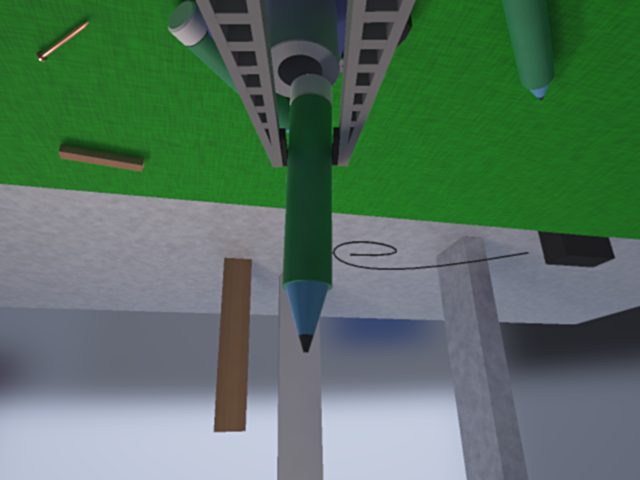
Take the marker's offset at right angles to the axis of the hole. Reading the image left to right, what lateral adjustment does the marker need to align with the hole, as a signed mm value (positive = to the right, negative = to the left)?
-4 mm

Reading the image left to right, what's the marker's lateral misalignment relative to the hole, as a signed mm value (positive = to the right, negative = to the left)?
+4 mm

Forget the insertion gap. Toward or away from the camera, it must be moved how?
Toward the camera

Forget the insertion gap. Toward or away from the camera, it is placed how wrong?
Too far away from the camera

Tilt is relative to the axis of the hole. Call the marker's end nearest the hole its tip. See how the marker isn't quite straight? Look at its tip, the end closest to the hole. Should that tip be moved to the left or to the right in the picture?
Left

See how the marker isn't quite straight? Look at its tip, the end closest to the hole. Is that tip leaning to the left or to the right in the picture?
Right
